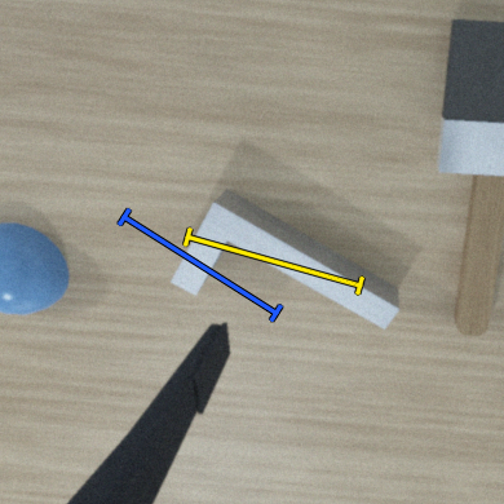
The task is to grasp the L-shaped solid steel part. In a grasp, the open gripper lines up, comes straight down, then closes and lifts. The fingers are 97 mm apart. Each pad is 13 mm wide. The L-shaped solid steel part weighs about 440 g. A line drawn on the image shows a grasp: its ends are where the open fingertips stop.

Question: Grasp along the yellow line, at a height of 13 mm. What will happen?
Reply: A finger hits the L-shaped solid steel part on the way in.
